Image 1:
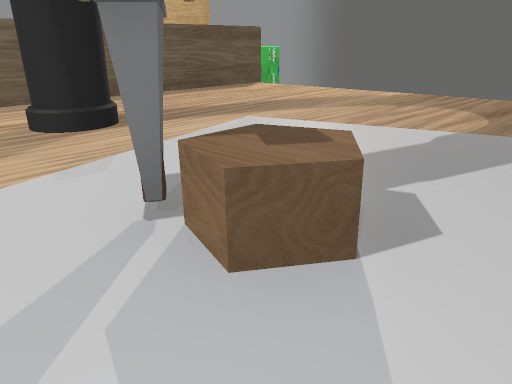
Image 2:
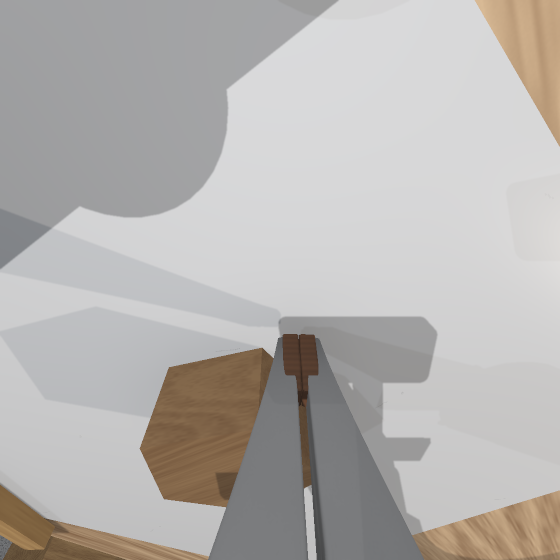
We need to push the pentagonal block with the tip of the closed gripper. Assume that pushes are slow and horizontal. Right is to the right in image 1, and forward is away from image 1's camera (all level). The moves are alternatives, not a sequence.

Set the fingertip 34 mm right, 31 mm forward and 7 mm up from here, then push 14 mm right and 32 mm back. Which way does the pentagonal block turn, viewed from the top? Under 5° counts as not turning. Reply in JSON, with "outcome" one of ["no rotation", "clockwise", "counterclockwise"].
{"outcome": "no rotation"}

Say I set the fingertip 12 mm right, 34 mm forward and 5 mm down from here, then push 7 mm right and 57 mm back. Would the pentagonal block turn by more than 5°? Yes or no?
Yes

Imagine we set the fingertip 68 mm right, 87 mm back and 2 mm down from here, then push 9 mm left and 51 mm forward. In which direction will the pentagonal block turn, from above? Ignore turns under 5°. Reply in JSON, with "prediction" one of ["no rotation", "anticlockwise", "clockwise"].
{"prediction": "no rotation"}

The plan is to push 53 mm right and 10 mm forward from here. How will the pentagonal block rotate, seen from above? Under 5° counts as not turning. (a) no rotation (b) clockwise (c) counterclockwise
b

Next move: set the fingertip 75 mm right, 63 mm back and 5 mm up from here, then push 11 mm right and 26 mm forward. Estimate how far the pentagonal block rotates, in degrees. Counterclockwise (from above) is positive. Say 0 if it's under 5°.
26

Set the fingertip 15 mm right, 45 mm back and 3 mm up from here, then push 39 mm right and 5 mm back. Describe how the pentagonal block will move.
It slides, and turns counterclockwise by about 30° (seen from above).

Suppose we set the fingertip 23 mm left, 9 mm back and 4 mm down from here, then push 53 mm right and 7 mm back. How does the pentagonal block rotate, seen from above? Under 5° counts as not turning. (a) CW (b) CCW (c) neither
c

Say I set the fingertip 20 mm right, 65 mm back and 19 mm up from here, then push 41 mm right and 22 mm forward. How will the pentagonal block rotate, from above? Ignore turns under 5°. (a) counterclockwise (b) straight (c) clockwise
a

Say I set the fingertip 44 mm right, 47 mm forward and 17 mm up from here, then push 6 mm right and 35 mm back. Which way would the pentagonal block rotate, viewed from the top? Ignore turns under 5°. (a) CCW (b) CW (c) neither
c
